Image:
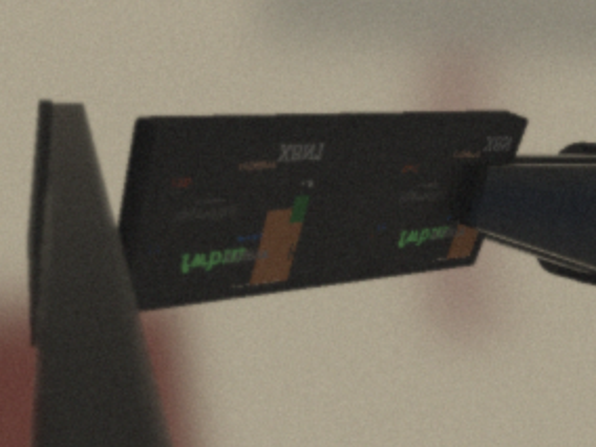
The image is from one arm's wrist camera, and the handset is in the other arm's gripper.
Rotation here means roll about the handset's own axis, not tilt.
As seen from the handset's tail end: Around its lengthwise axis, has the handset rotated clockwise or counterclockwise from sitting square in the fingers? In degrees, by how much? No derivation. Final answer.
16° counterclockwise
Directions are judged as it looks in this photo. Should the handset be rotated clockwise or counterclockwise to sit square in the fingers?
Counterclockwise
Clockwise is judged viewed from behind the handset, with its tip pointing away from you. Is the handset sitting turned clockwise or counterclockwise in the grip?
Counterclockwise
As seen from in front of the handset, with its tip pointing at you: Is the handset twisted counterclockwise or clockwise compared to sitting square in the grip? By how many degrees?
16° clockwise
